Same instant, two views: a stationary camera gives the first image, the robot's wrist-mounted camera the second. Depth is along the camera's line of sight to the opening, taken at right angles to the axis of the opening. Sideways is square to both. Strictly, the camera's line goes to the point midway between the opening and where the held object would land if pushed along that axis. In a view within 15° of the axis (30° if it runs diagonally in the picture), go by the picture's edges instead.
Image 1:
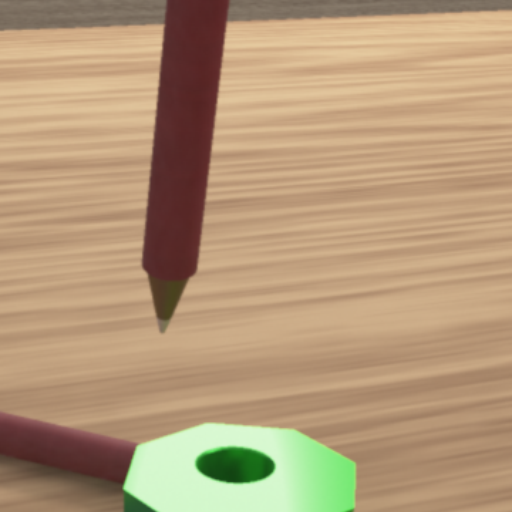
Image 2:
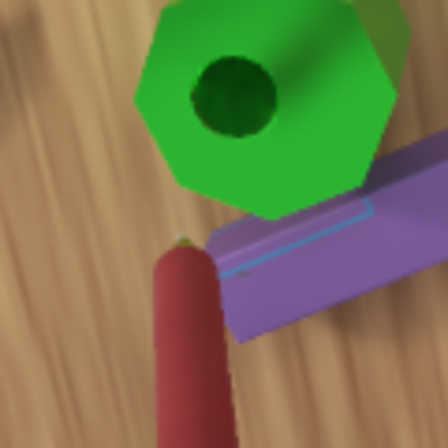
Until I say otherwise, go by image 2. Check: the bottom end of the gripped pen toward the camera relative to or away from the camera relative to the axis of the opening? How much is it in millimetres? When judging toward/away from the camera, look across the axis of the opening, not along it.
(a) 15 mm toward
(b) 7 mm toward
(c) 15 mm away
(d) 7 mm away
c
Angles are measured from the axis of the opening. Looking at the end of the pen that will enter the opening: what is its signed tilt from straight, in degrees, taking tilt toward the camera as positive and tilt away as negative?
-7°
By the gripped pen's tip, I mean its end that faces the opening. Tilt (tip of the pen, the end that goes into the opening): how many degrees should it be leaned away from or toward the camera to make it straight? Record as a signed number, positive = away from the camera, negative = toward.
-7°
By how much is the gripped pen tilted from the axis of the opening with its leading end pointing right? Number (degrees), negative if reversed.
-12
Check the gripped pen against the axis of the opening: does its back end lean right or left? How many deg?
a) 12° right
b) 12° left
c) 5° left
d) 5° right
a
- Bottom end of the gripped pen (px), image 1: (162, 331)
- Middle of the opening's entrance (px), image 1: (235, 464)
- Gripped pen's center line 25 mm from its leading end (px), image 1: (173, 223)
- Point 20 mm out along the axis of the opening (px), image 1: (239, 374)
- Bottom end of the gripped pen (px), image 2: (182, 236)
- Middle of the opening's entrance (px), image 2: (235, 98)
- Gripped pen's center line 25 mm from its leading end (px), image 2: (187, 302)
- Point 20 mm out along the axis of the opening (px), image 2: (215, 138)
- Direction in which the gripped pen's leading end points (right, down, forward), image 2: [-0.04, -0.36, 0.93]
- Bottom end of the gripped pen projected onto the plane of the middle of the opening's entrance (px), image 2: (213, 172)
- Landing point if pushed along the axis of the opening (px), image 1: (158, 459)
